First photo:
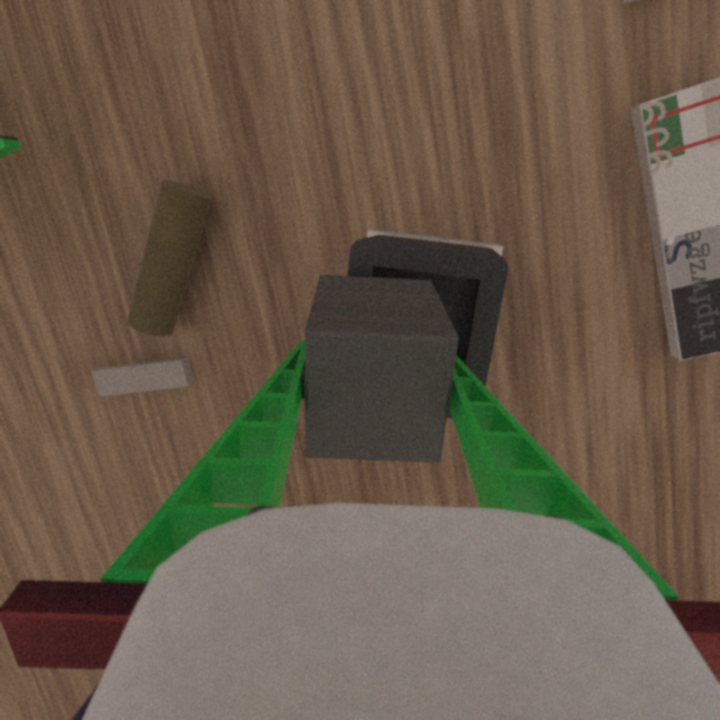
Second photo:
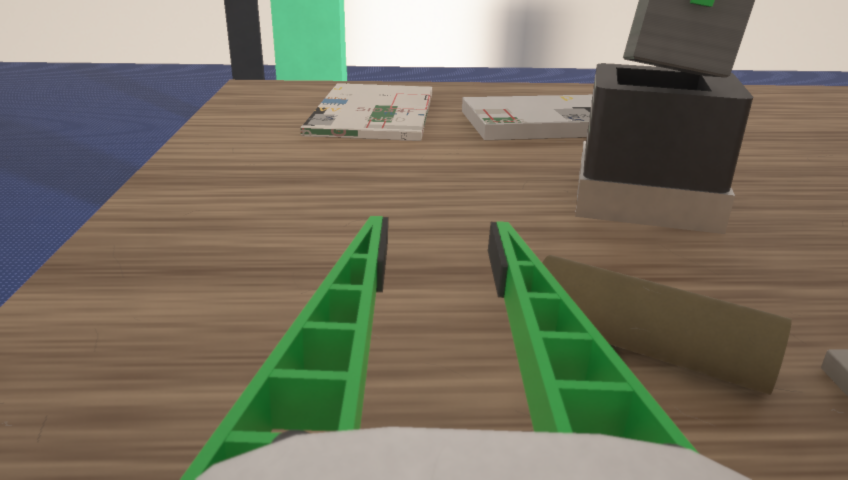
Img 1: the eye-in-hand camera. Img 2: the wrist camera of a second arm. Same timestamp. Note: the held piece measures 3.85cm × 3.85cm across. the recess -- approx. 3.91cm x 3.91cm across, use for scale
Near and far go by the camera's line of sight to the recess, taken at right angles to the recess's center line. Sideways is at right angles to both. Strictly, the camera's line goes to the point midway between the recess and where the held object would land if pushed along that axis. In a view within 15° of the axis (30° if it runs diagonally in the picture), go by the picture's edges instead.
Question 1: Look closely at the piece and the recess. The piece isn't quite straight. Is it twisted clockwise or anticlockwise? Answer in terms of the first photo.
anticlockwise
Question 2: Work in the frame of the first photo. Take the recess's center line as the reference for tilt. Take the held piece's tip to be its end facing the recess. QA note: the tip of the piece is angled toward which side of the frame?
Left
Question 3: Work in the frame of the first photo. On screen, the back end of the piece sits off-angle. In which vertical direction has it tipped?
Down
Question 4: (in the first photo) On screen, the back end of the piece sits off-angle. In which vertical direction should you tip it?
Up
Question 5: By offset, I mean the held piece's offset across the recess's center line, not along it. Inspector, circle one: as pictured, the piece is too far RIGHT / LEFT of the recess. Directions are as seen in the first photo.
Left
